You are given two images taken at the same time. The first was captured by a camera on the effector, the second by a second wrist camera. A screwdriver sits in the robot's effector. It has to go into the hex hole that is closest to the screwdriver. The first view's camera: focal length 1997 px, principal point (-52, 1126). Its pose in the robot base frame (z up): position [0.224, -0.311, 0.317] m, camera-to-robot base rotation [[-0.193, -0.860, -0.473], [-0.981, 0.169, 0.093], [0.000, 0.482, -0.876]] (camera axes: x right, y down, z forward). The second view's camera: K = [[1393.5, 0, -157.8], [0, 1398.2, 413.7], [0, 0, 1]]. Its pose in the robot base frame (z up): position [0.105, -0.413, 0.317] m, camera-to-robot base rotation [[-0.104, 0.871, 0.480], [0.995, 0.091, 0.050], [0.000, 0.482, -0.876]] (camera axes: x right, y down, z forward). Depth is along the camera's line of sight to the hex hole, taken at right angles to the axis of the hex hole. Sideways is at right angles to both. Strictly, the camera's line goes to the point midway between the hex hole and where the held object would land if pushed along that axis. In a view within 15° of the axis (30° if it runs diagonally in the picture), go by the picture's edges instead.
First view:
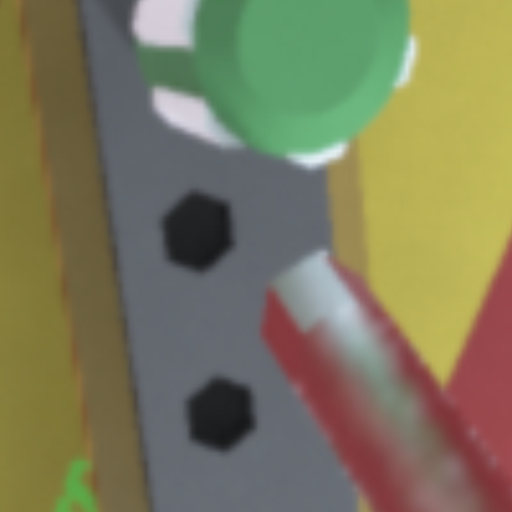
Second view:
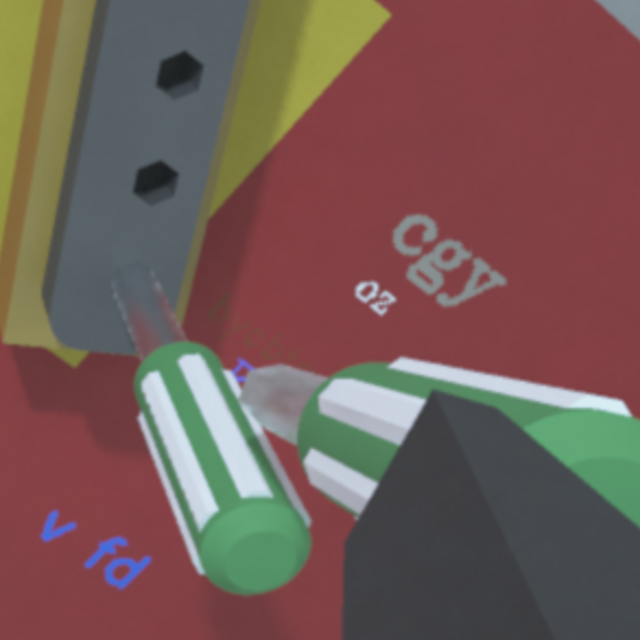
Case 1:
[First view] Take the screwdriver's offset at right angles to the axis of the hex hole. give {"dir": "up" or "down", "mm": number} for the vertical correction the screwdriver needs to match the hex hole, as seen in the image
{"dir": "down", "mm": 1.8}
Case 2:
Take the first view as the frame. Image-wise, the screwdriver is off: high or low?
High
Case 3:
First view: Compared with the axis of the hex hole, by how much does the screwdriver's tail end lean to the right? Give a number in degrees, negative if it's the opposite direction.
12.2
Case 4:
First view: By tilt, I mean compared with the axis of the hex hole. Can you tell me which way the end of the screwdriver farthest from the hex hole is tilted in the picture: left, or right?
Right
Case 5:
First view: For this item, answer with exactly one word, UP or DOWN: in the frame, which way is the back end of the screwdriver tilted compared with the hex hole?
DOWN
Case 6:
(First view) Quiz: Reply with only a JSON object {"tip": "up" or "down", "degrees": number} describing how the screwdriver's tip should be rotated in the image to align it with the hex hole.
{"tip": "down", "degrees": 20.1}
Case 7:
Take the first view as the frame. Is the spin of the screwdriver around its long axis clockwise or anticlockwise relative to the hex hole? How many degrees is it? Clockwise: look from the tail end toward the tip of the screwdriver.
Clockwise, 11.1°
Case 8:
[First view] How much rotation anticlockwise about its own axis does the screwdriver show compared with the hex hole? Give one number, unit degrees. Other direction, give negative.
-11.1
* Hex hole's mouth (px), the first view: (198, 232)
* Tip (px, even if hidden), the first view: (308, 302)
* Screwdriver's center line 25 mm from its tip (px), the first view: (410, 453)
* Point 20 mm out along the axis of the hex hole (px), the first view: (216, 247)
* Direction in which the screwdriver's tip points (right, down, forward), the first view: [-0.21, -0.74, 0.64]
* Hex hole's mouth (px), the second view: (155, 183)
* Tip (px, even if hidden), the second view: (269, 393)
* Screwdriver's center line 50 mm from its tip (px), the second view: (355, 429)
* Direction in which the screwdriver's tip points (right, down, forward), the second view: [0.10, -0.10, 0.99]
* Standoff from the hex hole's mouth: 89.8 mm
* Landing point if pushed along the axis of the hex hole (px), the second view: (153, 191)
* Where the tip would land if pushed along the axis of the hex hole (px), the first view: (196, 216)
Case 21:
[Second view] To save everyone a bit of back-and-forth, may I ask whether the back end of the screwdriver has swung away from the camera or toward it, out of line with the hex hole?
Toward
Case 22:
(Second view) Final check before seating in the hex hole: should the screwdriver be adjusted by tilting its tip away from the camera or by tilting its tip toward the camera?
It should be adjusted by tilting its tip 22.7° toward the camera.
